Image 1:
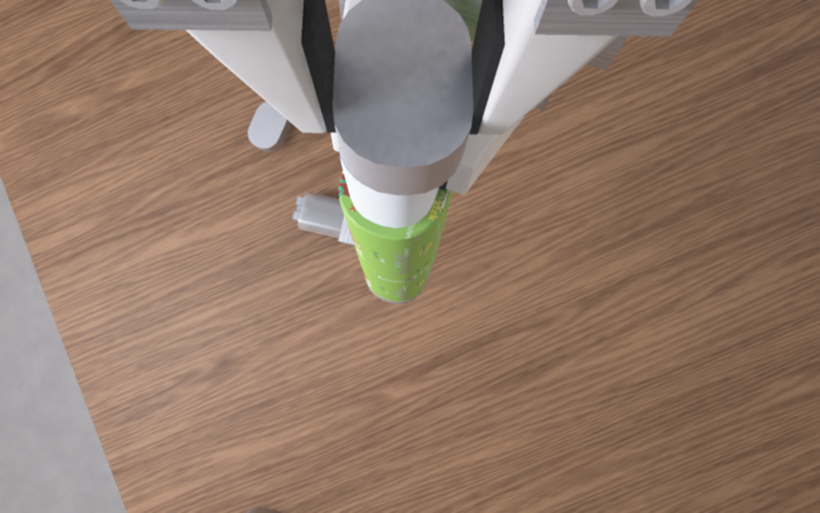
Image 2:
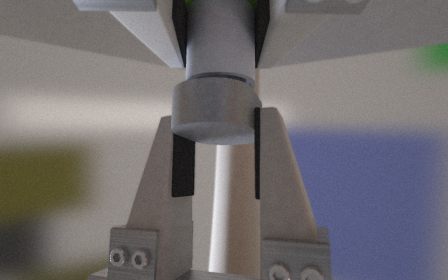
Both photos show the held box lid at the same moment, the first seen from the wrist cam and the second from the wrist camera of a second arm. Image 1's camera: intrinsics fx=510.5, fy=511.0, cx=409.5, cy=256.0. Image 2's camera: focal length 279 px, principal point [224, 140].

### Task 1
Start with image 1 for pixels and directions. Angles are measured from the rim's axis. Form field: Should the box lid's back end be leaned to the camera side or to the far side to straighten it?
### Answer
The back end should be leaned 2.0° to the camera side.

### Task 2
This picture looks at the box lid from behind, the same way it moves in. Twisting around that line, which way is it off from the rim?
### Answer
Counterclockwise.

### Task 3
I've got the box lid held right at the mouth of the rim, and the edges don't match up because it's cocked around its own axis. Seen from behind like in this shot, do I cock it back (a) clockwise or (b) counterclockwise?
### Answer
a
